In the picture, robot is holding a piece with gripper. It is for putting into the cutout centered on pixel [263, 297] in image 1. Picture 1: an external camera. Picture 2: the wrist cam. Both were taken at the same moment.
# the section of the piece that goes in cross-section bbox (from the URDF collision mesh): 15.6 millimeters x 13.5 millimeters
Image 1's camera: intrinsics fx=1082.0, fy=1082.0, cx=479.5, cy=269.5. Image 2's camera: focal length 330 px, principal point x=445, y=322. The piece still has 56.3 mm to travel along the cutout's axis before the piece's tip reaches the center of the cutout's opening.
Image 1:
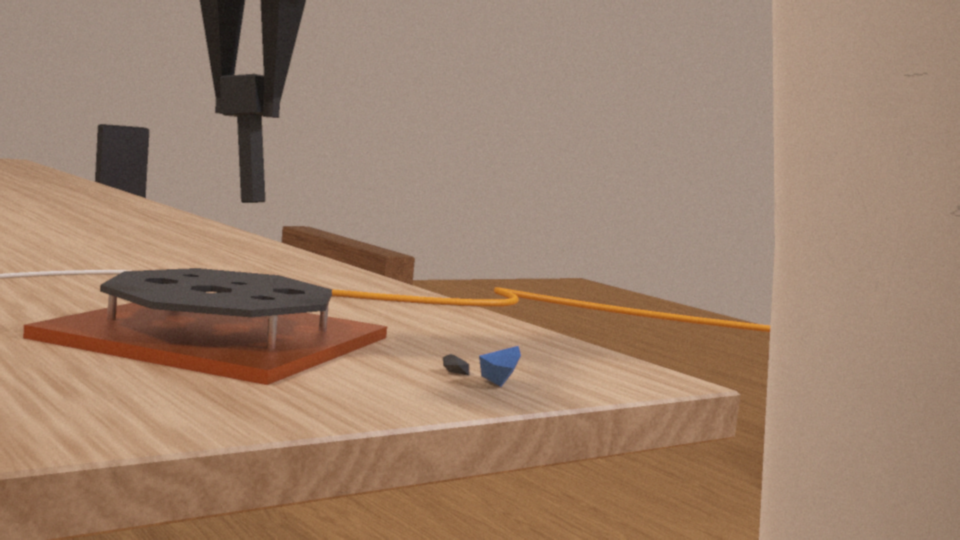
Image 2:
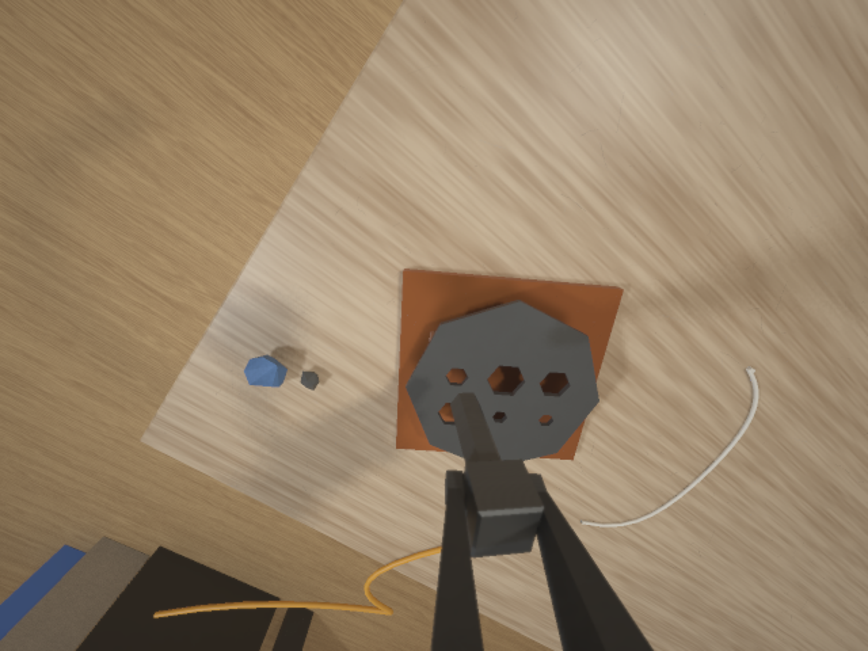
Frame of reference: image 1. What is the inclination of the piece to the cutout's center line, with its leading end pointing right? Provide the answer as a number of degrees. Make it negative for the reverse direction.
7

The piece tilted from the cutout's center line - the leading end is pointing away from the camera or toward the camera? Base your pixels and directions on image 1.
Toward

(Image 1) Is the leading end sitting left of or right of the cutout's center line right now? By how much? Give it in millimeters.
9.3 mm left

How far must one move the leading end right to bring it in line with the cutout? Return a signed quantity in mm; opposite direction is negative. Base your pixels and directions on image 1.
9.3

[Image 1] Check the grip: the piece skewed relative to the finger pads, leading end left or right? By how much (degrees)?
7 degrees right

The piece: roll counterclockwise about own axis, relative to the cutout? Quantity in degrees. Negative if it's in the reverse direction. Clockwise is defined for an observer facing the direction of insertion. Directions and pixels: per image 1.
0

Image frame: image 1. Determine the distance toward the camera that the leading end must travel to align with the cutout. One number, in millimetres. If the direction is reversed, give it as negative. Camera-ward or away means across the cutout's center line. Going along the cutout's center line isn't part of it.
-16.4

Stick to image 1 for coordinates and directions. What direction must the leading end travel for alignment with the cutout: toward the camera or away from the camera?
Away
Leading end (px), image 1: x=253, y=202
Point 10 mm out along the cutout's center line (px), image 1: x=264, y=280
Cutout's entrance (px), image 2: x=456, y=377
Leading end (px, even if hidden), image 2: x=464, y=402
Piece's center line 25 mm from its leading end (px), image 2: x=475, y=437
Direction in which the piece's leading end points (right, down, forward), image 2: [-0.15, -0.40, 0.91]
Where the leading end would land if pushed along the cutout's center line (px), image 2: x=459, y=353
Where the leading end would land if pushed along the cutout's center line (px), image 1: x=246, y=301
